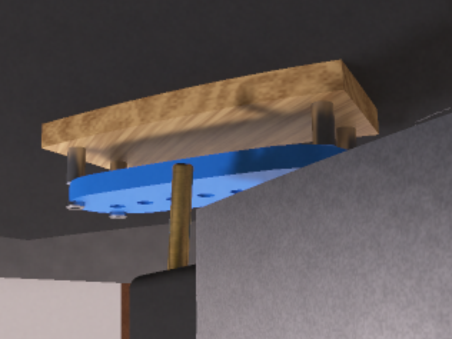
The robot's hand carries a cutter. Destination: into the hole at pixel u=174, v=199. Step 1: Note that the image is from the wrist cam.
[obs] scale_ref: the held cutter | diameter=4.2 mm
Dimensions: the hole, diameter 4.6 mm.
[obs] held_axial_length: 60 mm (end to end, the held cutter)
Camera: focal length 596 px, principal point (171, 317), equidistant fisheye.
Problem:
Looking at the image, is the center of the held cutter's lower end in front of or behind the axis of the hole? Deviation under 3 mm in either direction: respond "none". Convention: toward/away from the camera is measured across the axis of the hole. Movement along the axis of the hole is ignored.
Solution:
In front
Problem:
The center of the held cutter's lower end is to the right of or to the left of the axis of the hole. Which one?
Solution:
Right
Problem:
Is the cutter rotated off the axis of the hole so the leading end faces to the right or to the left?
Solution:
Right
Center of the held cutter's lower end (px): (183, 164)
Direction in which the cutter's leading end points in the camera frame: [0.05, -0.99, -0.11]
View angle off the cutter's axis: 82°
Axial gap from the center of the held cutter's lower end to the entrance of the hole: 0.0 cm
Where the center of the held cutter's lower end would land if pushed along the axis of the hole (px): (183, 162)
